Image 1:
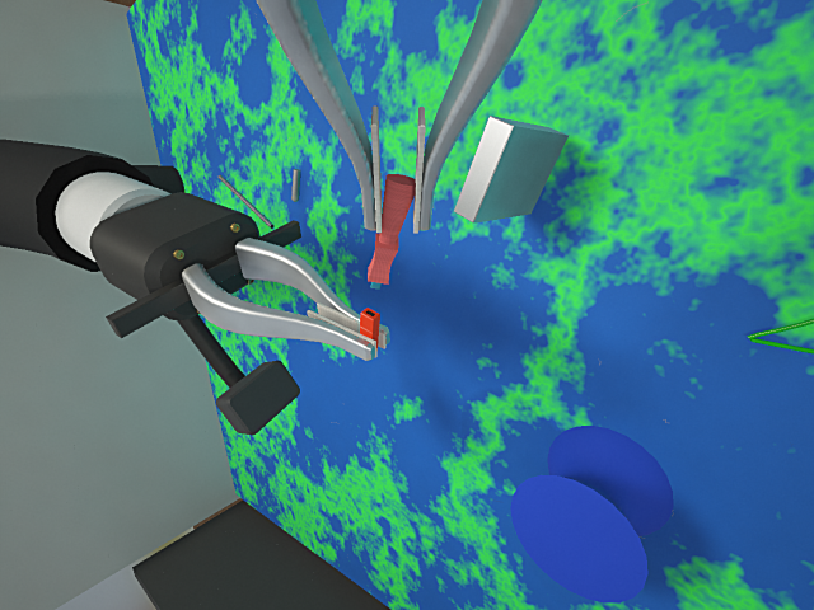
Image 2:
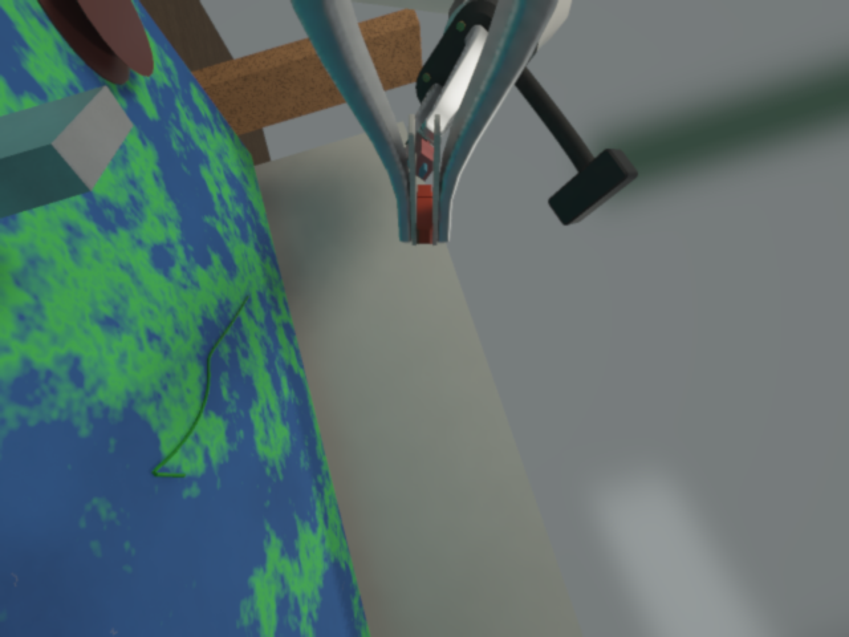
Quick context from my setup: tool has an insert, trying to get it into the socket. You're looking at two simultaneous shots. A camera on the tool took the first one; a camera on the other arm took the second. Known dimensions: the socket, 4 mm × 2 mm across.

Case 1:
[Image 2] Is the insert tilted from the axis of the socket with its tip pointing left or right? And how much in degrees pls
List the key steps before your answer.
Tip at (422, 173)
30 mm back along its center line: (423, 147)
If it were straight, that would be at (423, 135)
The difference has a component of 0.4 px right
At about 2.42 px/mm, that's 0.4 / 2.42 = 0.2 mm
Its tail end leans asin(0.2 / 30) = 0° that way
Final answer: 0°
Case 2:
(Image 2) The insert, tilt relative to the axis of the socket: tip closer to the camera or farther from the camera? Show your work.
Tip at (422, 173)
30 mm back along its center line: (423, 147)
If it were straight, that would be at (423, 135)
The difference has a component of 11.2 px farther from the camera
At about 2.35 px/mm, that's 11.2 / 2.35 = 4.8 mm
Its tail end leans asin(4.8 / 30) = 9° that way, so its tip points closer to the camera
Final answer: Closer
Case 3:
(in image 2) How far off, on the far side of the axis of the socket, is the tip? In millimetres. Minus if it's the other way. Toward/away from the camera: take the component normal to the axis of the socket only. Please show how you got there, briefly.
Image 2: tip at (422, 173), socket at (424, 192)
Image 1: tip at (375, 287), socket at (370, 313)
Let g be the gap along the axis, d the offset away from image 2's camera, and s the offset to the right in image 2
s ≈ -0.6 mm
In image 2 it looks 6.6 mm out along the axis: 0.53 g - 0.85 d = 6.6
In image 1 it looks 1.3 mm across the axis (right is positive): 0.82 d - 0.57 s = 1.3
Solving: g = 14.3 mm, d = 1.2 mm
Final answer: 1.2
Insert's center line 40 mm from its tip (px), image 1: (397, 202)
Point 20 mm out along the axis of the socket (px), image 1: (372, 275)
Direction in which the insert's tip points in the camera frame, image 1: [-0.23, 0.66, 0.72]
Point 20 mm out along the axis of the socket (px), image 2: (424, 162)
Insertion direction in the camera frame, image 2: [0.00, 0.75, -0.66]
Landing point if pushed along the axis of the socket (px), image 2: (422, 196)
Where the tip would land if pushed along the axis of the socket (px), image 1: (373, 313)
